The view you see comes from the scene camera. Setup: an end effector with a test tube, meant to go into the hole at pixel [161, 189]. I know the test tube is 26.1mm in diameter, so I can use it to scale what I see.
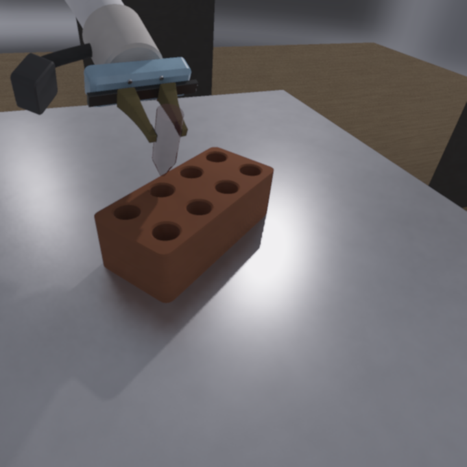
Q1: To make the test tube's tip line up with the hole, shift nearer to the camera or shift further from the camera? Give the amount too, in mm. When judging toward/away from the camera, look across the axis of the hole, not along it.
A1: 18.2 mm nearer

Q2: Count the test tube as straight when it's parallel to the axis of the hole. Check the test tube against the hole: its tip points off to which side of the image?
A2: Left

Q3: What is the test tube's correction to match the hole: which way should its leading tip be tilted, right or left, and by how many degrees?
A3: Right, 7.2 degrees

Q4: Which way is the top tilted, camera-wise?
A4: Toward the camera.

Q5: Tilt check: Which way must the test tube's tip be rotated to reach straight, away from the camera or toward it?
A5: The tip must be rotated 16.1° toward the camera.

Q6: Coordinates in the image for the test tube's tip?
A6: (162, 174)

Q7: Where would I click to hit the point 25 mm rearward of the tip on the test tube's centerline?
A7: (164, 157)

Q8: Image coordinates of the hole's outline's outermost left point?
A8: (149, 190)

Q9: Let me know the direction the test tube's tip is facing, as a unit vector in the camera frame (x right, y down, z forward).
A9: [-0.24, 0.58, 0.78]

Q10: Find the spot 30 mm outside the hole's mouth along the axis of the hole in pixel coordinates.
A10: (160, 165)

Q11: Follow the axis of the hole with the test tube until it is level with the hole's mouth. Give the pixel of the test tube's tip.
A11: (162, 181)

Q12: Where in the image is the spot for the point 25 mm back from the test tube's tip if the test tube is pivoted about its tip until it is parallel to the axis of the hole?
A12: (161, 153)
